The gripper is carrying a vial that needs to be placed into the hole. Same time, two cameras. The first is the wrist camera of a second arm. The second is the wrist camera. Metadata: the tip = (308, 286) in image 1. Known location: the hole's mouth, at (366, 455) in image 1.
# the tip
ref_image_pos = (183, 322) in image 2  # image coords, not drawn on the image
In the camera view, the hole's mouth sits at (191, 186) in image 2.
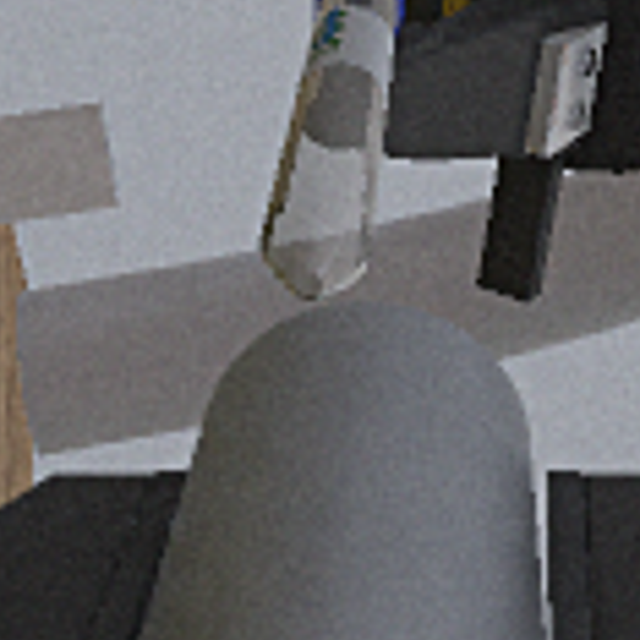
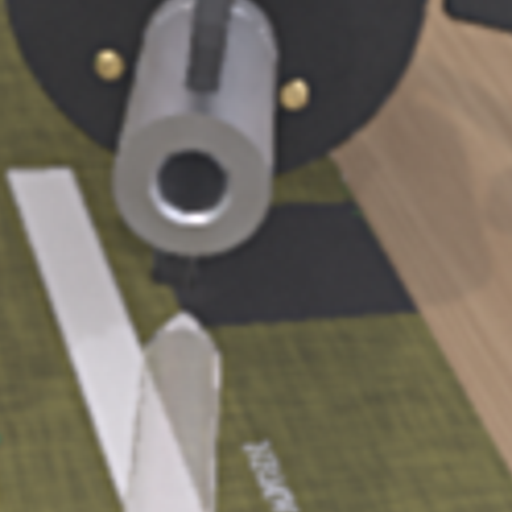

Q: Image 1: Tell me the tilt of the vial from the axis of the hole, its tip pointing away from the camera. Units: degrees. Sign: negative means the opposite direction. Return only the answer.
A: 1

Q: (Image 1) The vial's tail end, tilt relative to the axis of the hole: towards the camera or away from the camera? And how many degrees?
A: 1 degree towards
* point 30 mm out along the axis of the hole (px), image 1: (384, 272)
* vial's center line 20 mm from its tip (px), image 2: (175, 423)
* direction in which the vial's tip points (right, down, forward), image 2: [-0.01, -0.60, 0.80]
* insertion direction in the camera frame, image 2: [0.02, -0.60, 0.80]
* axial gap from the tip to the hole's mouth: 24 mm
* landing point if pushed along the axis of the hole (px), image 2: (196, 224)
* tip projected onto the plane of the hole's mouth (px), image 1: (277, 437)
